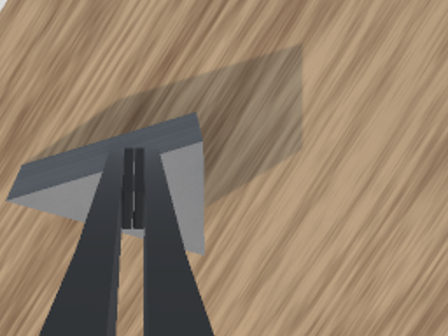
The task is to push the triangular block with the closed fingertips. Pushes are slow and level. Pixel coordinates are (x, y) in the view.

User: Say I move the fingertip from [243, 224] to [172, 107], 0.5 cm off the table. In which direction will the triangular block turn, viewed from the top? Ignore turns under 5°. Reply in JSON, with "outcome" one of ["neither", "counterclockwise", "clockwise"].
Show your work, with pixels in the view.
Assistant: In the view, it goes mostly up.
The center of mass is at [138, 180]. Projected to the push's height, it's at [138, 168].
The push's line passes right of the center of mass.
Pushing up, right of the center of mass, turns it counterclockwise.
Answer: {"outcome": "counterclockwise"}
